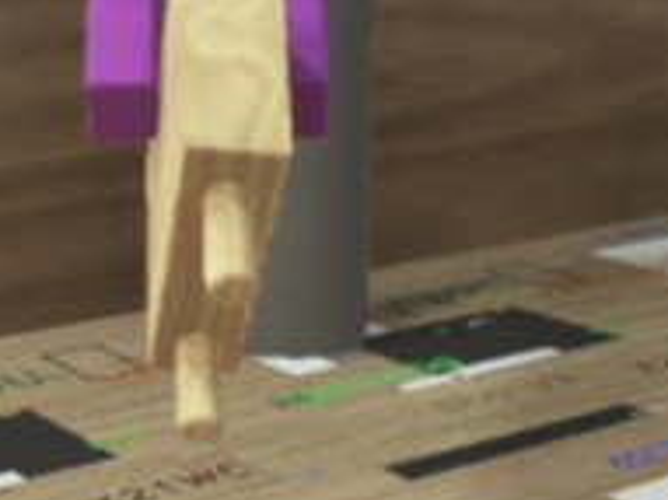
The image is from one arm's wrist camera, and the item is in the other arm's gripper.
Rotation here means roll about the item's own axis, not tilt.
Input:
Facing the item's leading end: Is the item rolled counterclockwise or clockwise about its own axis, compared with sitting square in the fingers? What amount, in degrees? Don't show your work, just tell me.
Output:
7.6 degrees clockwise
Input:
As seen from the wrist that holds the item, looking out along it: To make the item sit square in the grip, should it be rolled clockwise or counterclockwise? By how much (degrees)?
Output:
7.6 degrees clockwise
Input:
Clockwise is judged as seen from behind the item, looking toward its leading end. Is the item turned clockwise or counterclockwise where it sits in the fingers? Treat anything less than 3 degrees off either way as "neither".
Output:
Counterclockwise
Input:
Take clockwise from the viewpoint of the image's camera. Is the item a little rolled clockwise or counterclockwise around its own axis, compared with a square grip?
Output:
Clockwise
